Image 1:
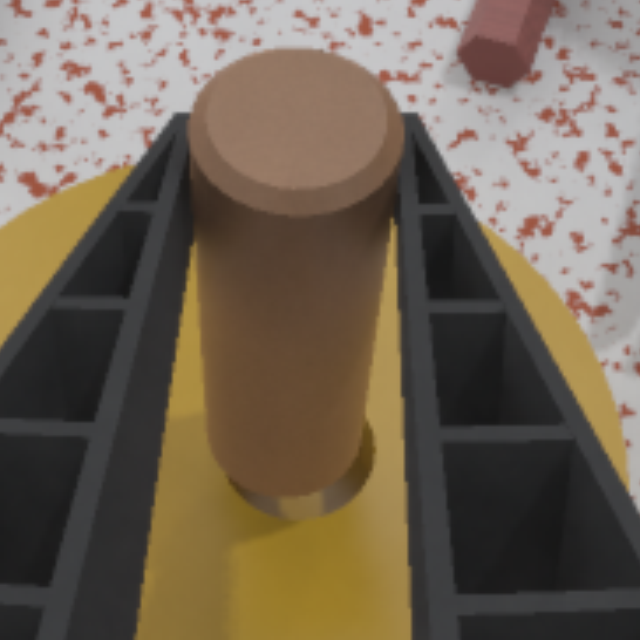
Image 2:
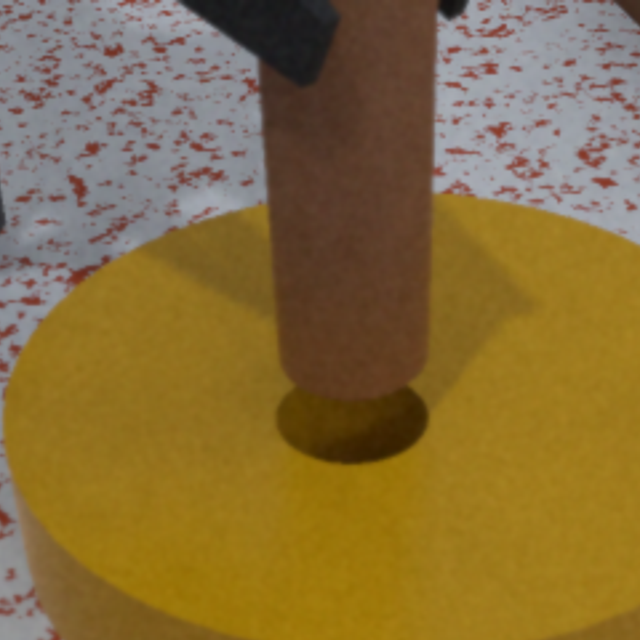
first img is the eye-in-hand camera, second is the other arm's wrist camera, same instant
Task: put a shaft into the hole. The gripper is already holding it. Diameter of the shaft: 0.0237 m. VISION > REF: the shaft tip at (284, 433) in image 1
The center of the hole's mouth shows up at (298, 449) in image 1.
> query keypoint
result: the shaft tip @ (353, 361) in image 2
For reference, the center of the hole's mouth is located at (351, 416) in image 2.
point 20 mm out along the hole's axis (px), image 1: (293, 393)
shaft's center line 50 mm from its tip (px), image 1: (290, 255)
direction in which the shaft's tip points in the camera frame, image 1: [-0.08, 0.68, 0.73]
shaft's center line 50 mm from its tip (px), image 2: (346, 63)
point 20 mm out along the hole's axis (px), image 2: (352, 311)
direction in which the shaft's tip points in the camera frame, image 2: [0.09, 0.68, 0.73]
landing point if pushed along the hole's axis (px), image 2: (353, 407)
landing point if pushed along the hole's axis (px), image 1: (286, 457)
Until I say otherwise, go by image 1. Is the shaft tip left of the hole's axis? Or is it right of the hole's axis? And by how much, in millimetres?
left, 2.0 mm
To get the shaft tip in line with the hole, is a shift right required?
yes
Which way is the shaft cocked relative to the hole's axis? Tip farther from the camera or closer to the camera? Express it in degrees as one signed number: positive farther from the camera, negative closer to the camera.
-0.7
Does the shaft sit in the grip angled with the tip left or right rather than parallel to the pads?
left
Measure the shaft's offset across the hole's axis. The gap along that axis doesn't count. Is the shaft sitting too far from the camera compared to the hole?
No
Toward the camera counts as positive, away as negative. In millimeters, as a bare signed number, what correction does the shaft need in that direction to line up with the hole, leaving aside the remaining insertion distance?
-1.3
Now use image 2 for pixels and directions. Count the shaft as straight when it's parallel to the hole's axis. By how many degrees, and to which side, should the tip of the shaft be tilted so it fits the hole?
1.6° to the left
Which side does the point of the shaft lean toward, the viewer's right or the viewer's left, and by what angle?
The viewer's right, 1.6°
